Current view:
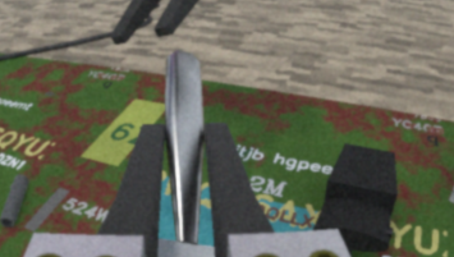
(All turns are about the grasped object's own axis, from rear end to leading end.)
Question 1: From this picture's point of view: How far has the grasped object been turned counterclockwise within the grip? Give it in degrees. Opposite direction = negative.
-23

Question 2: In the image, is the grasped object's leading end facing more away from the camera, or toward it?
Away

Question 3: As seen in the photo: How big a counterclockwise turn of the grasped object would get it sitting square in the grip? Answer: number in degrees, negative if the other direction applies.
23
